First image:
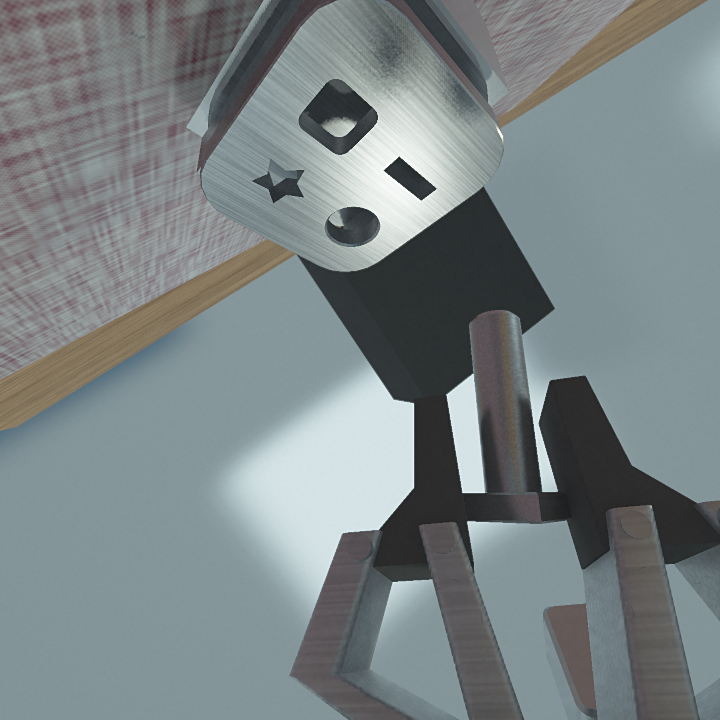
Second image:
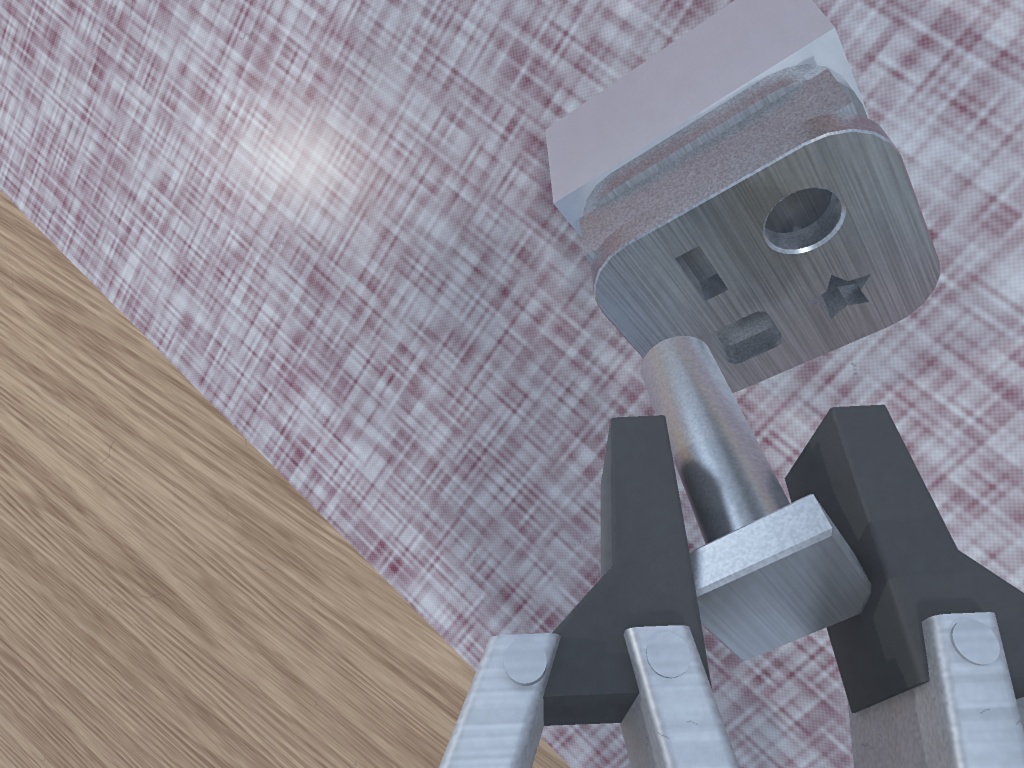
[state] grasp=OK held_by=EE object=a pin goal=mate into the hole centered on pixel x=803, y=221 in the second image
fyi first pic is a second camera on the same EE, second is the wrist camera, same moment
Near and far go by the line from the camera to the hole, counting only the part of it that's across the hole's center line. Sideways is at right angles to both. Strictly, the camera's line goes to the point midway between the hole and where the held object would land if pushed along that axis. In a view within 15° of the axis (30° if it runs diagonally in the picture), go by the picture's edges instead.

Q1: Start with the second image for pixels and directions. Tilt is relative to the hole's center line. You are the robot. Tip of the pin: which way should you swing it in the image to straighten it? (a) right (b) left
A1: a
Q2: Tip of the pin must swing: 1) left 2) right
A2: 2
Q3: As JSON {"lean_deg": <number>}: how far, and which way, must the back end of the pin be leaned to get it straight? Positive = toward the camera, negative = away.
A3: {"lean_deg": -5}
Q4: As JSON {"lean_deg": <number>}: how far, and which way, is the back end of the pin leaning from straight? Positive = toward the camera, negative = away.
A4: {"lean_deg": 5}
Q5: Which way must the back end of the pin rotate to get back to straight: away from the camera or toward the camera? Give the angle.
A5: Away from the camera, 5°
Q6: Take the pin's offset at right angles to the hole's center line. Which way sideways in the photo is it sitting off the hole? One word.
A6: left
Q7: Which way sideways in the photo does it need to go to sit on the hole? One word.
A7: right
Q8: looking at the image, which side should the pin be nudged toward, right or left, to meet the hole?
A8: right
